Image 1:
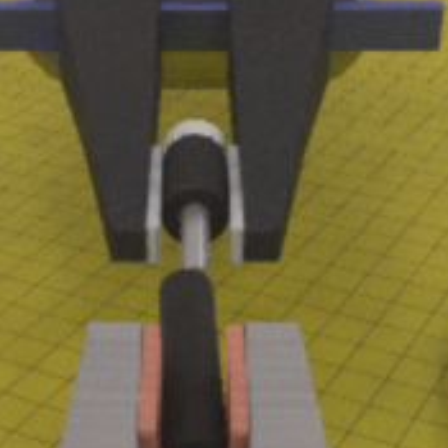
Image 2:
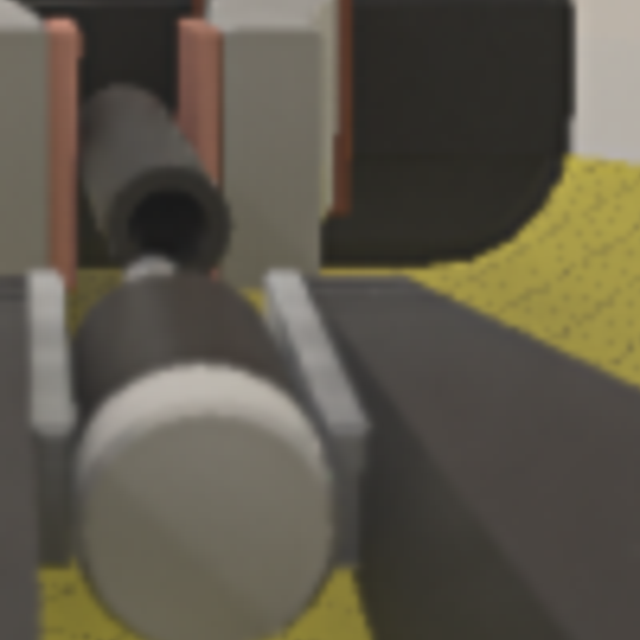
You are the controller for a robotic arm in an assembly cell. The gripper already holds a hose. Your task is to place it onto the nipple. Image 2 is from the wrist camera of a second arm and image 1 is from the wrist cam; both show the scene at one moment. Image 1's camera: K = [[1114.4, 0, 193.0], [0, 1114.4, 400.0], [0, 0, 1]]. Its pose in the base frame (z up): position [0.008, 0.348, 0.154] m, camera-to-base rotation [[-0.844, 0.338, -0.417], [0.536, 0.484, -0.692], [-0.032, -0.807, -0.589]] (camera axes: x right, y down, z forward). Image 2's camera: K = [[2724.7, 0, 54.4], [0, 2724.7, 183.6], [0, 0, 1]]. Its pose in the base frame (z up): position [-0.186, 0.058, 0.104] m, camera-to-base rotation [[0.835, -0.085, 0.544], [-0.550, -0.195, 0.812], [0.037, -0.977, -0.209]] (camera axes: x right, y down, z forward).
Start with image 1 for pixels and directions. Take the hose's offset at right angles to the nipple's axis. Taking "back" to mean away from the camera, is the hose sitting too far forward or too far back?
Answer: too far forward
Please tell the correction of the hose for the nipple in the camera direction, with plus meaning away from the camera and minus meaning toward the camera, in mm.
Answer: +2.4 mm
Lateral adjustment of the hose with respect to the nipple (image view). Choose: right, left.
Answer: Right
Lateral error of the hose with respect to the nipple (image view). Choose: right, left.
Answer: Left
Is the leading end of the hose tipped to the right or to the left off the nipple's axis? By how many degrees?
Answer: left, 2°
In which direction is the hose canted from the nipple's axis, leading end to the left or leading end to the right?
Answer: left
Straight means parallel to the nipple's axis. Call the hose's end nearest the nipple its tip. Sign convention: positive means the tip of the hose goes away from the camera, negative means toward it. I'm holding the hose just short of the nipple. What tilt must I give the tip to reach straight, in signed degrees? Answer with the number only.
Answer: 2
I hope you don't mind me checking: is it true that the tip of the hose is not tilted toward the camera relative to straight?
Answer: No
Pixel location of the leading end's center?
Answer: (186, 291)
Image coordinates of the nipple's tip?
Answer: (195, 277)
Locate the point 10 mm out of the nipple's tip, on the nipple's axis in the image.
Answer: (195, 308)
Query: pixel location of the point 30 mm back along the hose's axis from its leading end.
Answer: (192, 405)
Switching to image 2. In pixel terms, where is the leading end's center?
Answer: (169, 228)
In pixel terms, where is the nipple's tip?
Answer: (153, 288)
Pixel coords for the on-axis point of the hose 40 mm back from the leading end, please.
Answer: (125, 143)
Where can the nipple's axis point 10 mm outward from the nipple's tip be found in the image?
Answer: (146, 255)
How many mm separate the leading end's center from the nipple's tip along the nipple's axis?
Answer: 8.4 mm
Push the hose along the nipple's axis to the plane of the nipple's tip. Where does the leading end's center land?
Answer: (176, 254)
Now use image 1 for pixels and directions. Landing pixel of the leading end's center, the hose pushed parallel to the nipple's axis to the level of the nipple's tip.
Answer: (186, 265)
